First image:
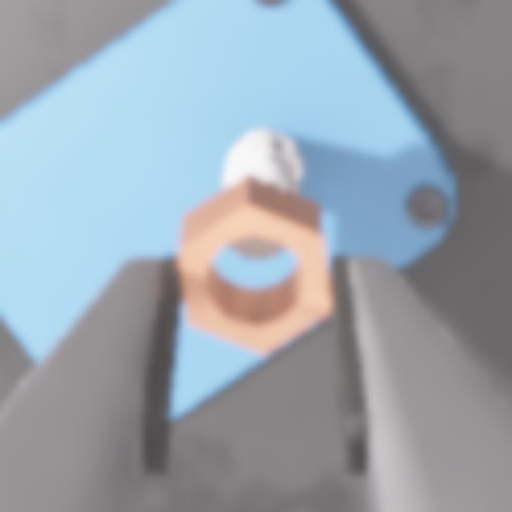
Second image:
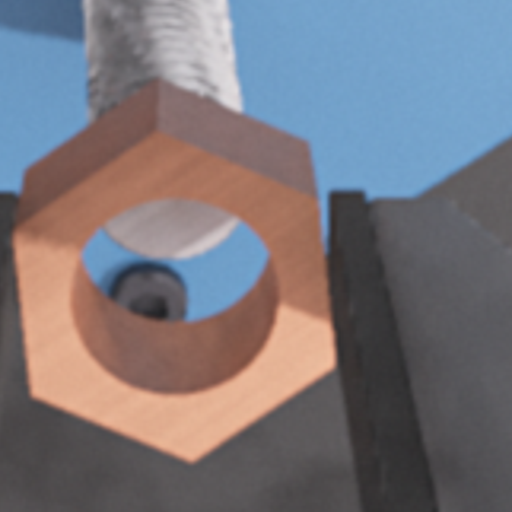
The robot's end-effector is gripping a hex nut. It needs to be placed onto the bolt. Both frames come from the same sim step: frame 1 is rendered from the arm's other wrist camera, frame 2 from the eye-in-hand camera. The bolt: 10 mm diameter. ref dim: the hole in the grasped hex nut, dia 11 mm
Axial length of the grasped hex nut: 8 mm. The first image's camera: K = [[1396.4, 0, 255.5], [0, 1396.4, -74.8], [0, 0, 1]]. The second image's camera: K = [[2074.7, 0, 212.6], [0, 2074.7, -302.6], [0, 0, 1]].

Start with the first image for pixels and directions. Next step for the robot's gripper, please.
Swing the hex nut's tail end 4° left and 9° toward the camera, pivoting on its leading end. Move the hex nut 0.9 mm toward the camera. Then slide it straight on.
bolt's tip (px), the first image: (257, 222)
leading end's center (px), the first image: (255, 244)
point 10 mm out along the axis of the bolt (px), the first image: (253, 249)
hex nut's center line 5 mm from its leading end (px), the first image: (255, 265)
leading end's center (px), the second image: (174, 230)
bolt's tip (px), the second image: (170, 192)
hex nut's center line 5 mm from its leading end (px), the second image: (174, 269)
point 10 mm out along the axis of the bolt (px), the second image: (177, 291)
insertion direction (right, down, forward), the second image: [-0.06, -0.31, 0.95]
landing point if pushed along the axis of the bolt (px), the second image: (170, 178)
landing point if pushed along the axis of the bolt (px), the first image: (257, 229)
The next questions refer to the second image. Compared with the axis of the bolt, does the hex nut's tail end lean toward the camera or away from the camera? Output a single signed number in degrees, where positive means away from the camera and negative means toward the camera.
-9
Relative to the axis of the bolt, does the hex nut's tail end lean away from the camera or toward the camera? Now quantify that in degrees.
toward, 9°
